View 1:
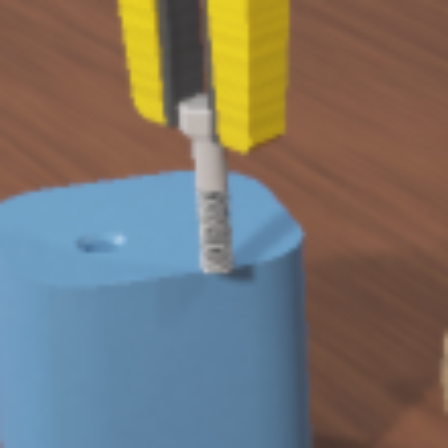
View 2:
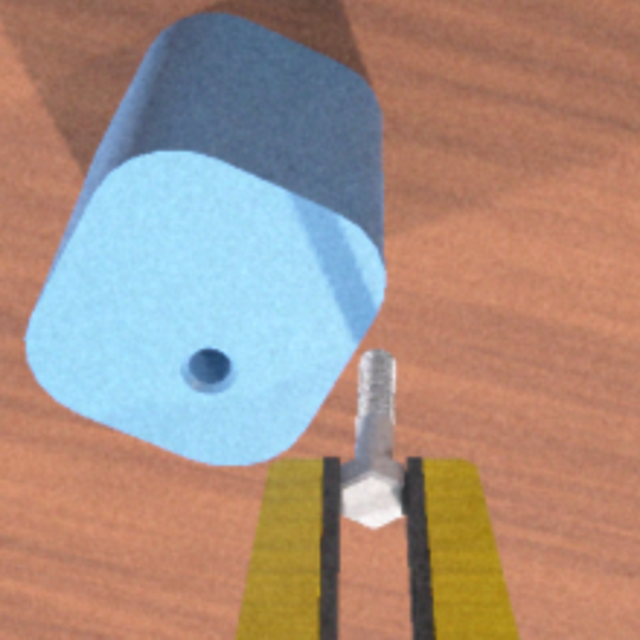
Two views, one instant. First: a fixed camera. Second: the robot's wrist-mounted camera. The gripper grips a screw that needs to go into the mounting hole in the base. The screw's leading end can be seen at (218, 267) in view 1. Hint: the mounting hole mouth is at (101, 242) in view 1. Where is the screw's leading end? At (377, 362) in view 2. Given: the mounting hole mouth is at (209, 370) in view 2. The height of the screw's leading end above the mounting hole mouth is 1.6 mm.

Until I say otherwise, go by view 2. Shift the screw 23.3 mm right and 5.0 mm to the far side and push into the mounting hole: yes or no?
No. That move goes the wrong way. Shift the screw 23.3 mm left and 5.0 mm to the far side. Then slide it straight in.
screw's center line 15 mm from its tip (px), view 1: (211, 172)
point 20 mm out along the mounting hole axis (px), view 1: (94, 121)
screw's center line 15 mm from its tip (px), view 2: (374, 439)
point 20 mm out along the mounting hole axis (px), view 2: (190, 474)
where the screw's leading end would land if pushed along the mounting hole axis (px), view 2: (377, 354)
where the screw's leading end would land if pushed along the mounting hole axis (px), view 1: (218, 277)
